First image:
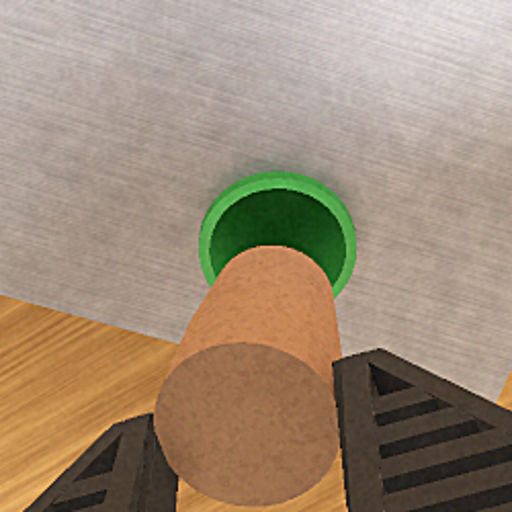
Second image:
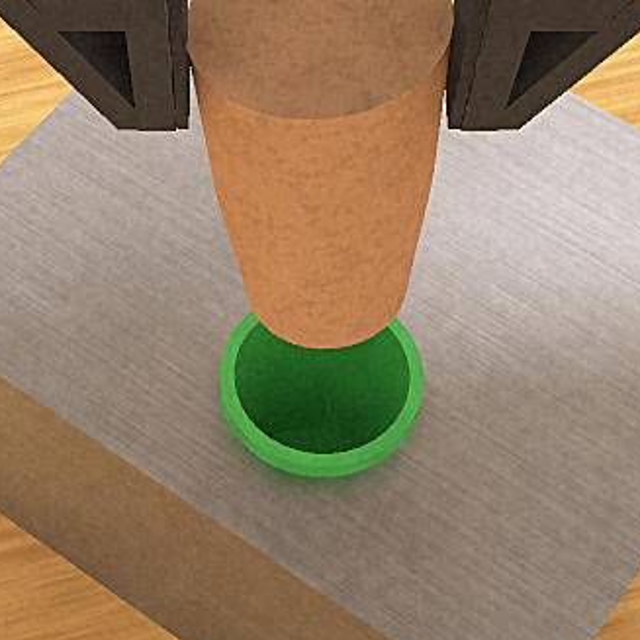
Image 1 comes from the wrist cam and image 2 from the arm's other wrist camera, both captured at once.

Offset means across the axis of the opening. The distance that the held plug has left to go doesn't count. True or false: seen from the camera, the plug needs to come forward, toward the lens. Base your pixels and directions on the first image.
False

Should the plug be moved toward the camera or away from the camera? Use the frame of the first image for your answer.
away from the camera

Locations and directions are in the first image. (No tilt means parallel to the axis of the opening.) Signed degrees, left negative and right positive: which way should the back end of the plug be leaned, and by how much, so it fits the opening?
+6°

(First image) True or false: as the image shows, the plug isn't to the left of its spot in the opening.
False

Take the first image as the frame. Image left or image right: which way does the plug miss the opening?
Image left

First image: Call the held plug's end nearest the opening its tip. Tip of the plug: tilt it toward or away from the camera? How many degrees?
Toward, 3°
